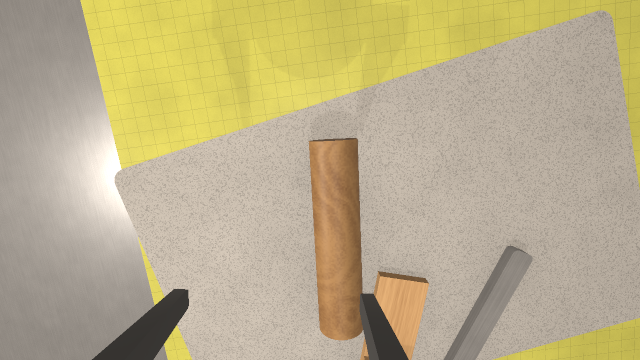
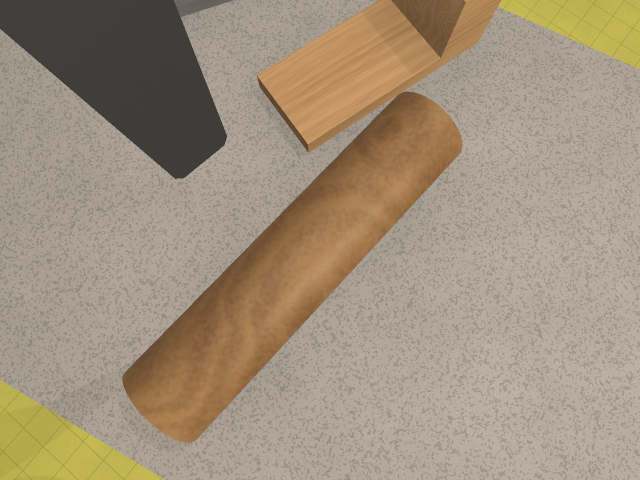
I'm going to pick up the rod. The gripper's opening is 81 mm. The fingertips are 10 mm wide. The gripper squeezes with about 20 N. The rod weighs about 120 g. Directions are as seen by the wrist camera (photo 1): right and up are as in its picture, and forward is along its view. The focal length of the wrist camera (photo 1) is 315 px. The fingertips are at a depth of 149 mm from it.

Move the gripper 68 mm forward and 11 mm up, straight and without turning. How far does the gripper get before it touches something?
All the way
